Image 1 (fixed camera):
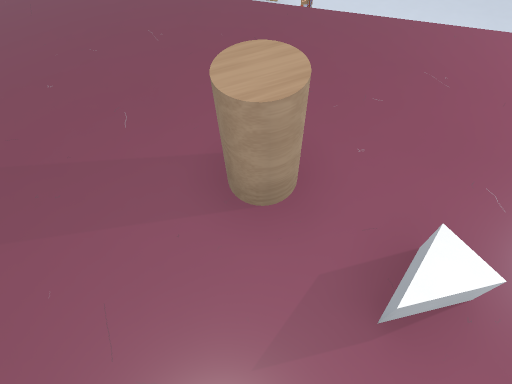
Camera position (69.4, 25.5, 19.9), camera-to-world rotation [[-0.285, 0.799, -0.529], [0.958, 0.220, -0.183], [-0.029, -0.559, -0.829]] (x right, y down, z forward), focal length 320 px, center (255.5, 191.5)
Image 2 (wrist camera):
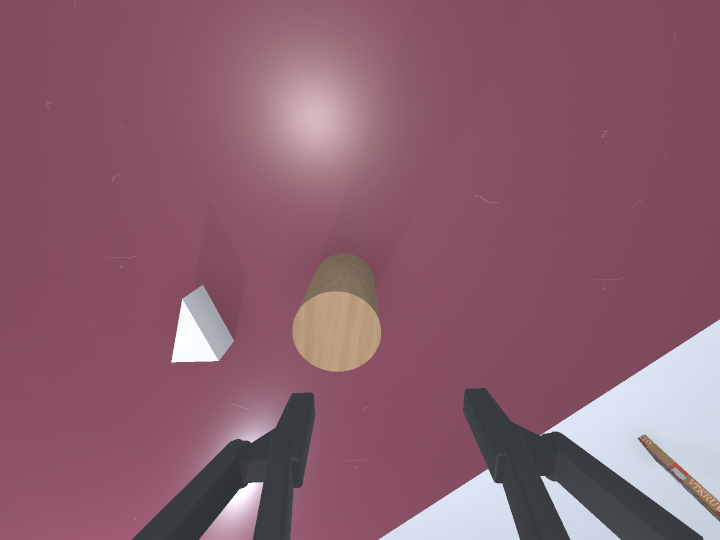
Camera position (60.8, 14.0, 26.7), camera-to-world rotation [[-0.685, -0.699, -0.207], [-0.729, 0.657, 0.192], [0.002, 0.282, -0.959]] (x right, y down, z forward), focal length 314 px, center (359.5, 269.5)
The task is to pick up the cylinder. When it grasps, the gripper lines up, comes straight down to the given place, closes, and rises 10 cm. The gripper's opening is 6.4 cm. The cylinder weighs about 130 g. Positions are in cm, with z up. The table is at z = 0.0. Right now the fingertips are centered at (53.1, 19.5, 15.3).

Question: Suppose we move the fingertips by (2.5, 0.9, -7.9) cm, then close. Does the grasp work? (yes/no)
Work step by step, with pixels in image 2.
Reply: Open fingertips: (294, 306) and (391, 304)
Their height above the table: 7.4 cm
Way in: clear.
The fingers overlap it by 2.1 cm from their tips.
Width at the pads: 5.2 cm
Once gripped, the pads press on it about 5° from head-on.
Weight: about 130 g
Center of mass: (341, 302), 0.9 cm horizontally from the middle of where it's gripped
The pads can hold that.
Answer: yes

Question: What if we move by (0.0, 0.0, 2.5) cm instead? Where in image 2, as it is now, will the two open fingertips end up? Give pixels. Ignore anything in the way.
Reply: (305, 453) and (485, 448)

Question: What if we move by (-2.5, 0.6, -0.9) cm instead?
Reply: (347, 429) and (480, 426)

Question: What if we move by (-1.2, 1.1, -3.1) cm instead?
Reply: (324, 389) and (443, 386)

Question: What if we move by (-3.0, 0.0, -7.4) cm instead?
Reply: (361, 356) and (456, 353)

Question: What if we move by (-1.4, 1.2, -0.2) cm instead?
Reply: (318, 433) and (460, 430)

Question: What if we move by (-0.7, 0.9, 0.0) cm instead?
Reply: (312, 425) and (458, 422)

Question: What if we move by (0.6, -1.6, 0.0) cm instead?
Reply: (331, 372) and (485, 368)

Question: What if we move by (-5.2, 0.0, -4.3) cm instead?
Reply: (386, 407) and (494, 405)
